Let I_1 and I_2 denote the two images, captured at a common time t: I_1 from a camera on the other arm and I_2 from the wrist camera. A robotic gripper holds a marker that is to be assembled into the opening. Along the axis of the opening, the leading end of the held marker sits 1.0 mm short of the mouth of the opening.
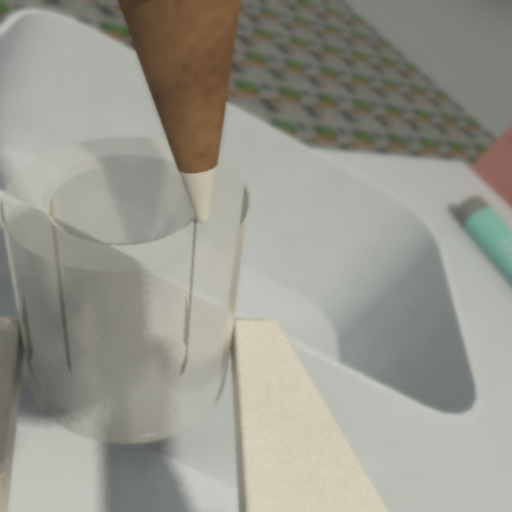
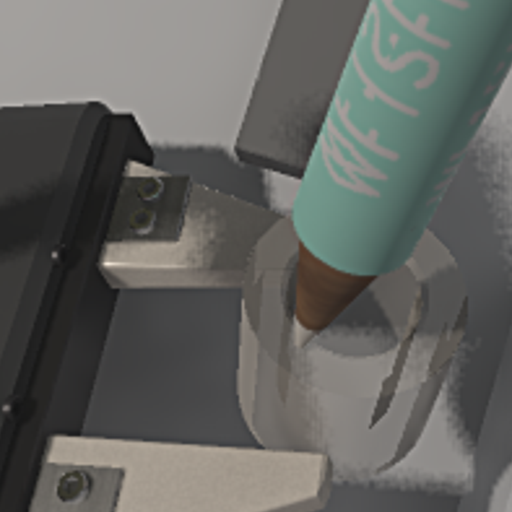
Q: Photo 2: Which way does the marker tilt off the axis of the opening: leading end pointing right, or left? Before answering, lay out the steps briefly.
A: Leading end at (299, 343)
50 mm back along its center line: (397, 128)
If it were straight, that would be at (328, 158)
The difference has a component of 62.1 px right
At about 8.07 px/mm, that's 62.1 / 8.07 = 7.7 mm
Its tail end leans asin(7.7 / 50) = 9° that way, so its leading end points left
Answer: Left

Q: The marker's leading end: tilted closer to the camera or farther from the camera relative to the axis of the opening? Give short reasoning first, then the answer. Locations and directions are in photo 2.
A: Leading end at (299, 343)
50 mm back along its center line: (397, 128)
If it were straight, that would be at (328, 158)
The difference has a component of 47.7 px farther from the camera
At about 6.3 px/mm, that's 47.7 / 6.3 = 7.6 mm
Its tail end leans asin(7.6 / 50) = 9° that way, so its leading end points closer to the camera
Answer: Closer

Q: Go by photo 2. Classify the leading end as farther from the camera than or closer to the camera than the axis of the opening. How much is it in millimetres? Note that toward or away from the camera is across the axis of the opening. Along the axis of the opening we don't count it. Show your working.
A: Photo 2: leading end at (299, 343), opening at (354, 292)
Photo 1: leading end at (202, 218), opening at (123, 195)
Let g be the gap along the axis, d the offset away from photo 2's camera, and s the offset to the right in photo 2
s ≈ -7.2 mm
In photo 2 it looks -10.0 mm out along the axis: 0.5 g + 0.86 d + 0.03 s = -10.0
In photo 1 it looks -3.5 mm out along the axis: 0.85 g + 0.05 d + 0.52 s = -3.5
Solving: g = 1.0 mm, d = -12.0 mm
Answer: Closer, 12.0 mm

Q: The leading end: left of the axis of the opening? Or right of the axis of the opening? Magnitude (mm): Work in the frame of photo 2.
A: Left, 7.2 mm
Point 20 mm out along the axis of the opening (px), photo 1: (119, 61)
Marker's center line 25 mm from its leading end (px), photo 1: (183, 26)
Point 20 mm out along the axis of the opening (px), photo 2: (369, 227)
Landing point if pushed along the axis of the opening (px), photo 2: (299, 346)
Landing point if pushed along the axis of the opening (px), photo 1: (202, 224)
